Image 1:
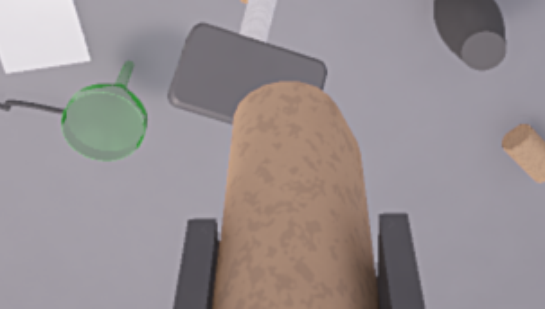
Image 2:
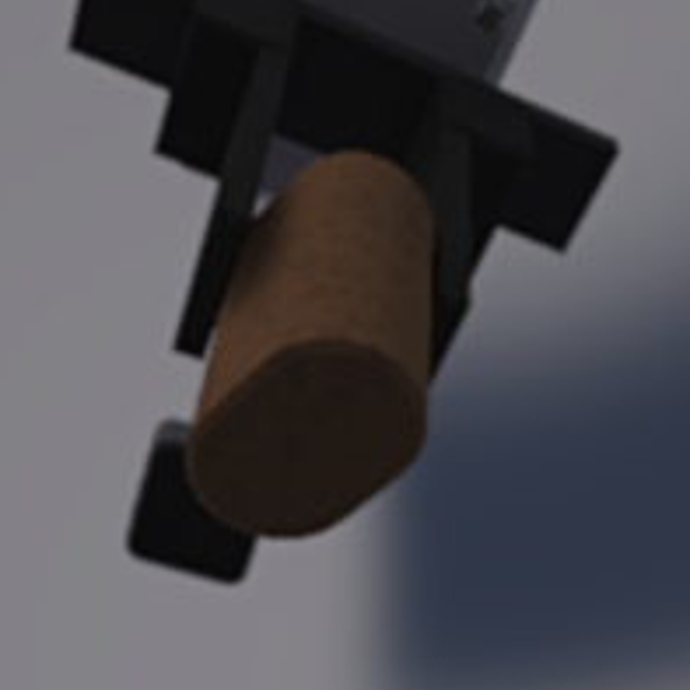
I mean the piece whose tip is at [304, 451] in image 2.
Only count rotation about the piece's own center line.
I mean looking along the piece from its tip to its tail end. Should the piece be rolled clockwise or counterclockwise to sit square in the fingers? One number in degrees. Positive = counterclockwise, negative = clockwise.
23
